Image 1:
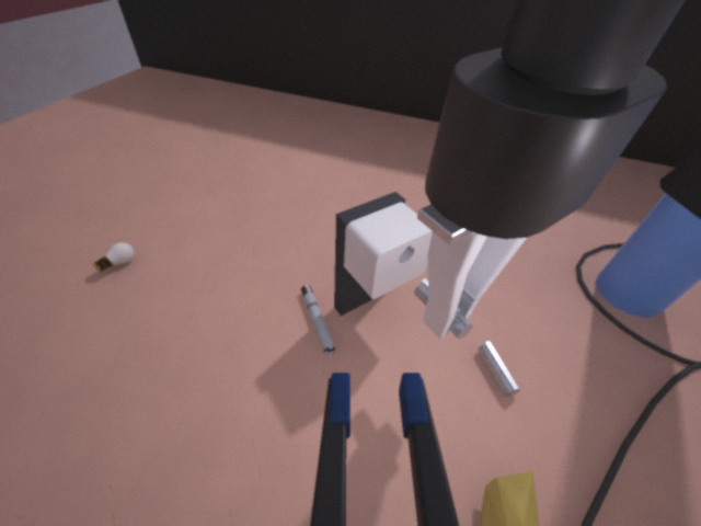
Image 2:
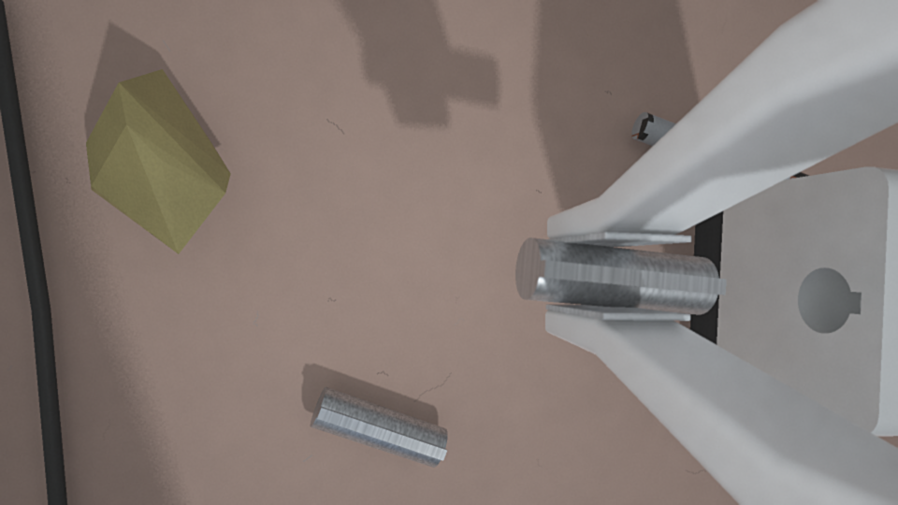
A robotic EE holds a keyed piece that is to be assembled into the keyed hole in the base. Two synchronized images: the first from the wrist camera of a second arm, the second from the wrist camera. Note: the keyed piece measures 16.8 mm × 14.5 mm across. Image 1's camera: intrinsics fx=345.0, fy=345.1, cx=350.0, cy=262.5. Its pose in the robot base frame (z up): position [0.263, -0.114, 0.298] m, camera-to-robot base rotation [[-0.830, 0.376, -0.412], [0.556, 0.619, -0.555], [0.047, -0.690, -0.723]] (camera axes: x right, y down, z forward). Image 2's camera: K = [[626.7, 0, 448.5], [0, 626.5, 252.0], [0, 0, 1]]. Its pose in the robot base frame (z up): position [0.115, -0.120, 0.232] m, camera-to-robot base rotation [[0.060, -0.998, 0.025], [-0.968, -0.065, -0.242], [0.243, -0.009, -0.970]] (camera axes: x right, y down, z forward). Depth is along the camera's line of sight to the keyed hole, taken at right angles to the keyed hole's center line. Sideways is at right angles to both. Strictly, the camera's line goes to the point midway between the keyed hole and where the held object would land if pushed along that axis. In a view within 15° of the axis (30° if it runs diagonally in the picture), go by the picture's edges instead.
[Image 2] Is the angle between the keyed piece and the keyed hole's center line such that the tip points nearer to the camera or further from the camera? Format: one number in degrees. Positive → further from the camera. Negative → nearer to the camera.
2
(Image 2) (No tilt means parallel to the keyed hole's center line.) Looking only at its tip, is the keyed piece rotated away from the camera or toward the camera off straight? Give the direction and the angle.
Away from the camera, 2°
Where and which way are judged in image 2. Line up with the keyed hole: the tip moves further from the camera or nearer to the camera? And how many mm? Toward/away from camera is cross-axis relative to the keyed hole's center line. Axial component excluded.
14.6 mm nearer
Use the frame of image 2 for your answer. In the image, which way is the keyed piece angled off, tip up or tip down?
Tip down
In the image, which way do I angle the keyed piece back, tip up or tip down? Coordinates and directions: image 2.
Tip up
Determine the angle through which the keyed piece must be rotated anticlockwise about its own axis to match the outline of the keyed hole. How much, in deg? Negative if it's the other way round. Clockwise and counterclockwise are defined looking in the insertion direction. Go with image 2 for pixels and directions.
-1
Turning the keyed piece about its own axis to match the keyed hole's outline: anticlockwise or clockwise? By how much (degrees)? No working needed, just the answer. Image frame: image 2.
1° clockwise
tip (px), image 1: [421, 287]
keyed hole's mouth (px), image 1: [406, 255]
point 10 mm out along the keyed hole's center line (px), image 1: [415, 263]
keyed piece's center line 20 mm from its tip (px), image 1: [439, 305]
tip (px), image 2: [699, 285]
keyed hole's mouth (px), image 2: [823, 300]
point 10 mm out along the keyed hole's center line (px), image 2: [788, 298]
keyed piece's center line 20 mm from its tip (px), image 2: [629, 278]
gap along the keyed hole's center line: 23.4 mm
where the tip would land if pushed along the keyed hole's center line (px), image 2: [777, 290]
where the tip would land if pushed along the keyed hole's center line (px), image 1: [402, 268]
